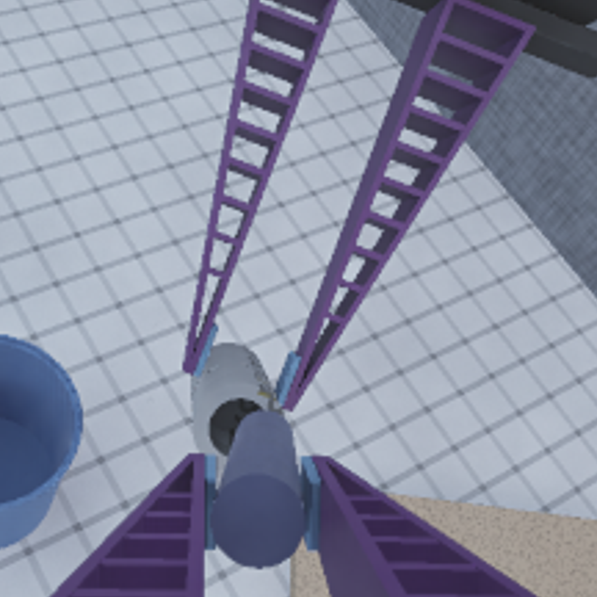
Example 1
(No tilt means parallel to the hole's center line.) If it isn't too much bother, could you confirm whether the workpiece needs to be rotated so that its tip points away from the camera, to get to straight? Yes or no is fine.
No

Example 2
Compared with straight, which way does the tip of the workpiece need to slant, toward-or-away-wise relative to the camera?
Toward the camera

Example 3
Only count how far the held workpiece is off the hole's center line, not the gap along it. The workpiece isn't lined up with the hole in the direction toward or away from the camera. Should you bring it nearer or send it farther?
Nearer

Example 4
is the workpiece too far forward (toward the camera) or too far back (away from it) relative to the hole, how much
too far back, 3 mm

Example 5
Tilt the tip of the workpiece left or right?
Left

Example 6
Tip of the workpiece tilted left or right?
Right

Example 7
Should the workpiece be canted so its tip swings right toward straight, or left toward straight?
Left

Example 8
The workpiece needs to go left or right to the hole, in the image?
Left

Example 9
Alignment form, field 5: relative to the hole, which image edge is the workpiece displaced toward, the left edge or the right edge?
Right edge
